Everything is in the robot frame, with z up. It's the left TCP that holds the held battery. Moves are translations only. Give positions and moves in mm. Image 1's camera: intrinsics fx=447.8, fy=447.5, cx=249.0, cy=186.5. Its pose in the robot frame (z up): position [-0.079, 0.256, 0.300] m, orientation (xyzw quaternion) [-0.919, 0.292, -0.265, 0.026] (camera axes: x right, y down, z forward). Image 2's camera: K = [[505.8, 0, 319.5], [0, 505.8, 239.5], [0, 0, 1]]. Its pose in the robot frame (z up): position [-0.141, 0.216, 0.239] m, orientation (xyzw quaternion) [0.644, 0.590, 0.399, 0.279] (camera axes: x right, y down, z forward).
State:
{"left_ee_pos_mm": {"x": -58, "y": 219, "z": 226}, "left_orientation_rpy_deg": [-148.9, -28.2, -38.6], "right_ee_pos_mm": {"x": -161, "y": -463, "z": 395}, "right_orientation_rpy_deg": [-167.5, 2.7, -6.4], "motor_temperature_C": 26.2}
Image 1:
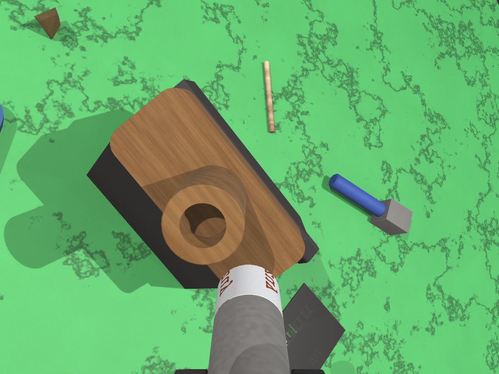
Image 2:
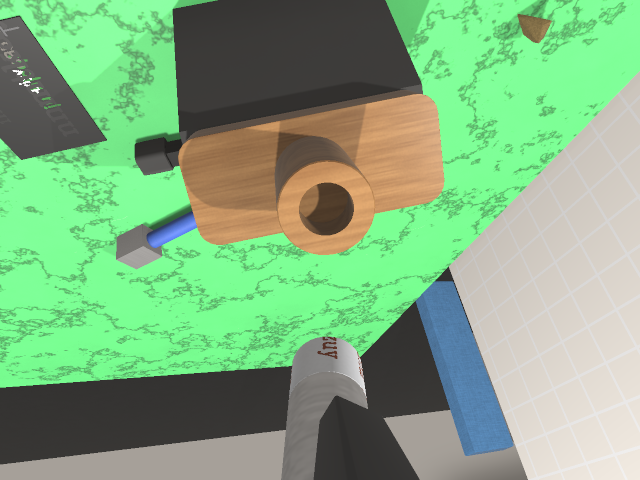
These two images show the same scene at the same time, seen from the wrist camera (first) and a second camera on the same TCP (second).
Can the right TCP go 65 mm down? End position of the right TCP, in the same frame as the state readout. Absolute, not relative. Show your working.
Now at {"x": -161, "y": -463, "z": 395}
Move by {"x": 0, "y": 0, "z": -65}
x: -161 + 0 = -161
y: -463 + 0 = -463
z: 395 - 65 = 330
Answer: {"x": -161, "y": -463, "z": 330}
